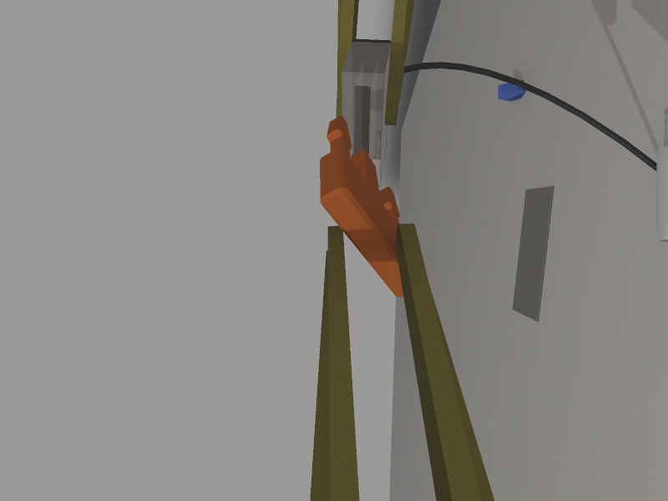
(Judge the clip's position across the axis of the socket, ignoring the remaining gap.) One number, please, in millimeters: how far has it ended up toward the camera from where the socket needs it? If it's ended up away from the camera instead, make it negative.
+1.5 mm
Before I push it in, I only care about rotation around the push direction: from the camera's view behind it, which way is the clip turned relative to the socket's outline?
Counterclockwise
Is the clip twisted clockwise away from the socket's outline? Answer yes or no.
No
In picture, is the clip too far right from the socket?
Yes
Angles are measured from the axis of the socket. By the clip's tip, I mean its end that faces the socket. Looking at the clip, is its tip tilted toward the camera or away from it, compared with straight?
away
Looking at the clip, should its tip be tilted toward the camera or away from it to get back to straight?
toward
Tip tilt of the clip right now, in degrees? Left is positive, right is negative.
+11°
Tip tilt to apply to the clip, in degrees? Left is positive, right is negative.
-11°
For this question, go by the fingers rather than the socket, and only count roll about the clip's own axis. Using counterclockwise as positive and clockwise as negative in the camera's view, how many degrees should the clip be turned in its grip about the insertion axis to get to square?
-31°
